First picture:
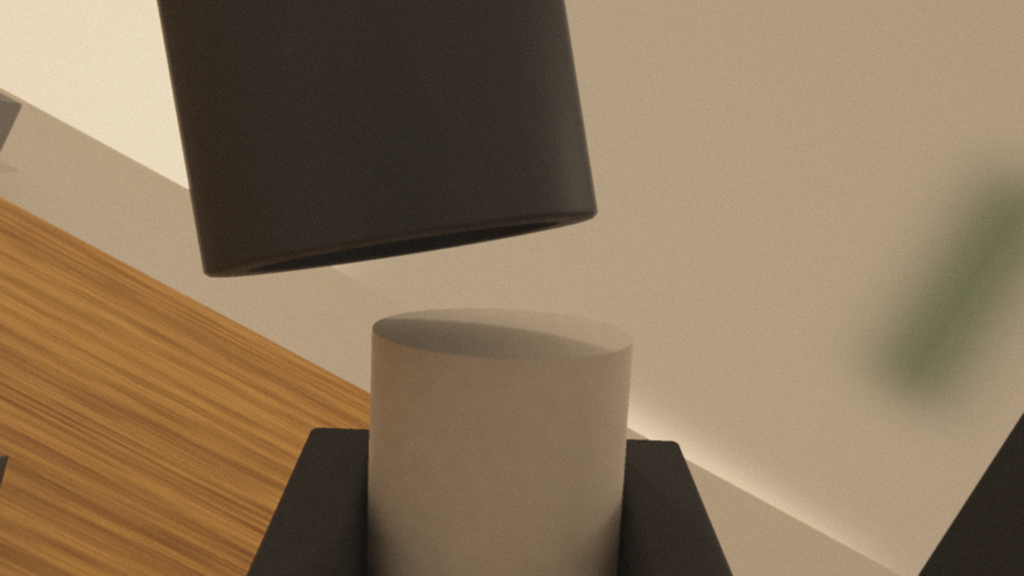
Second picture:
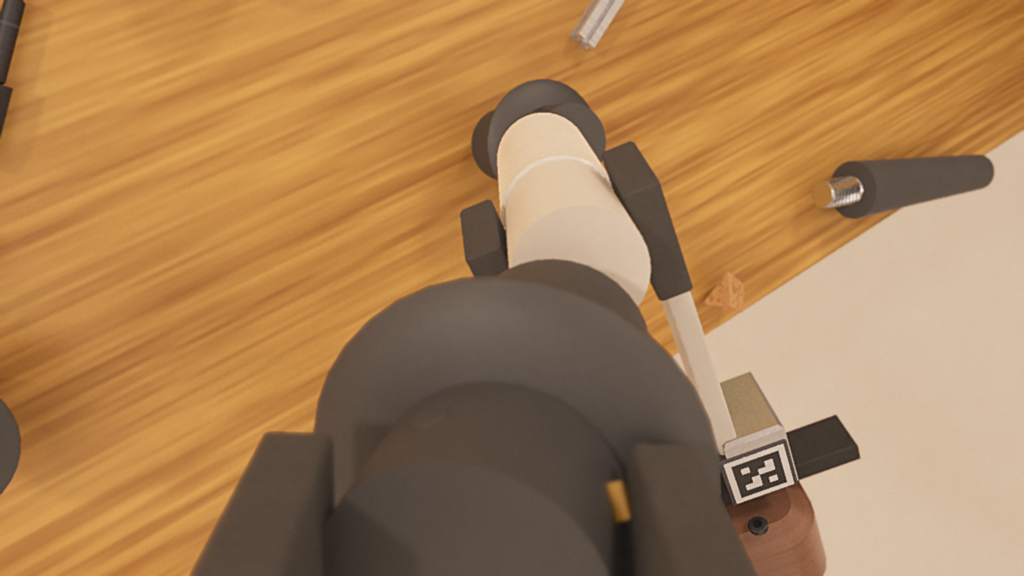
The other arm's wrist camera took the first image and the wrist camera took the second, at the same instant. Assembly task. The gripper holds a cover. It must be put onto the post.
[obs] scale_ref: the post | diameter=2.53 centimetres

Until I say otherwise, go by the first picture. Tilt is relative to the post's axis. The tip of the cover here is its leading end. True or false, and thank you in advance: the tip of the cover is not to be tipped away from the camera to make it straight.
False

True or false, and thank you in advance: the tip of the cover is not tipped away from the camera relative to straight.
True

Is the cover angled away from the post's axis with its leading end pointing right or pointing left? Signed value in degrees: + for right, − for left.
+11

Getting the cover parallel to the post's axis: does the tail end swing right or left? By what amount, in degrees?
11° right

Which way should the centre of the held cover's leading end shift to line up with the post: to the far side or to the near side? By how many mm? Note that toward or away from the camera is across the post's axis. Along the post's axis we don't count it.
7.8 mm to the far side

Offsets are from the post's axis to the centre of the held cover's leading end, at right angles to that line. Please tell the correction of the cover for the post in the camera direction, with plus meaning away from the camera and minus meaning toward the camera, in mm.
+7.8 mm
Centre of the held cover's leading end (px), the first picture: [408, 247]
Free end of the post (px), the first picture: [503, 329]
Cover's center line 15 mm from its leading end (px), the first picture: [379, 74]
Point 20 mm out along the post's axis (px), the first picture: [513, 122]
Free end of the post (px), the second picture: [580, 273]
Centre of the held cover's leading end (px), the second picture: [555, 348]
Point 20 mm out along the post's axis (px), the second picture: [594, 317]
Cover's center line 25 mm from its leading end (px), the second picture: [529, 416]
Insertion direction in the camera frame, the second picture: [-0.03, -0.36, 0.93]
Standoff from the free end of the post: 8.4 mm
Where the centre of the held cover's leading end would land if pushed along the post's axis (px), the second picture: [551, 329]
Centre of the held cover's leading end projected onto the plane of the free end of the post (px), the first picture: [405, 343]
